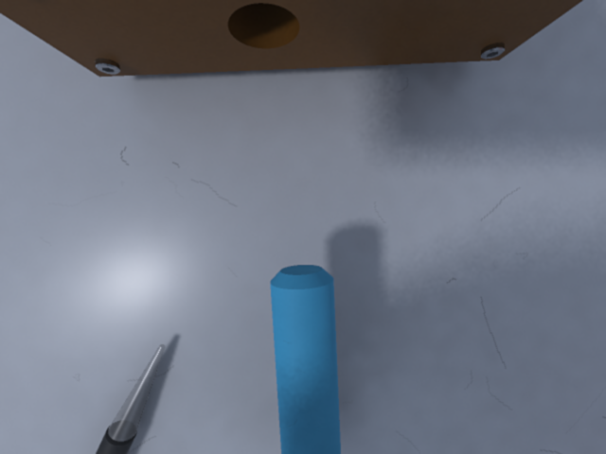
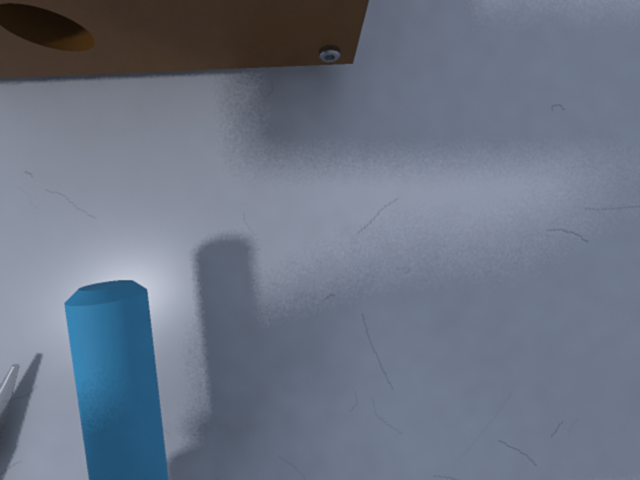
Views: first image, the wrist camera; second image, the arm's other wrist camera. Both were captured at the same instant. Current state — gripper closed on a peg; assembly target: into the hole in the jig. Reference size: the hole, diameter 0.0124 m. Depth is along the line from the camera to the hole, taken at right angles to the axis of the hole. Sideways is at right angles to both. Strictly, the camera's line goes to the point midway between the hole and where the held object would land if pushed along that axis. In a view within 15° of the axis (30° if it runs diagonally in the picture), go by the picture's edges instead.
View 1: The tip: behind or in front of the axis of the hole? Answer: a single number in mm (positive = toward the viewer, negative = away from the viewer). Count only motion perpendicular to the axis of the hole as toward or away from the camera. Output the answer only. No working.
-0.2
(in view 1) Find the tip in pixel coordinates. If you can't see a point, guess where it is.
[301, 269]
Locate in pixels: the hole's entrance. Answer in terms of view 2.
[47, 30]
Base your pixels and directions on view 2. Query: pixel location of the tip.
[107, 284]
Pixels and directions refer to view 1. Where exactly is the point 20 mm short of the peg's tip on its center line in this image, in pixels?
[306, 367]
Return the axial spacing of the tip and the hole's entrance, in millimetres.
43.5
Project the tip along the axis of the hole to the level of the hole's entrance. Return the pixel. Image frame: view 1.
[288, 29]
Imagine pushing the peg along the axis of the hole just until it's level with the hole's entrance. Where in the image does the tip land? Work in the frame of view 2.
[75, 30]
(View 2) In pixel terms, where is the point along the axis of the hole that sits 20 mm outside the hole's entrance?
[64, 153]
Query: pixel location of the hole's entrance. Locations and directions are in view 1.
[264, 28]
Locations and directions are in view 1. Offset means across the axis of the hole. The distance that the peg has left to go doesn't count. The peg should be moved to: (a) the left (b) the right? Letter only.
a
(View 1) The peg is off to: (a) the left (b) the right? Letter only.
b
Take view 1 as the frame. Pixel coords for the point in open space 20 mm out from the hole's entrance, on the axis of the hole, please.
[271, 145]
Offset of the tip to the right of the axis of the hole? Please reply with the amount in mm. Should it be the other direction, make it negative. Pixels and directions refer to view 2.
3.6
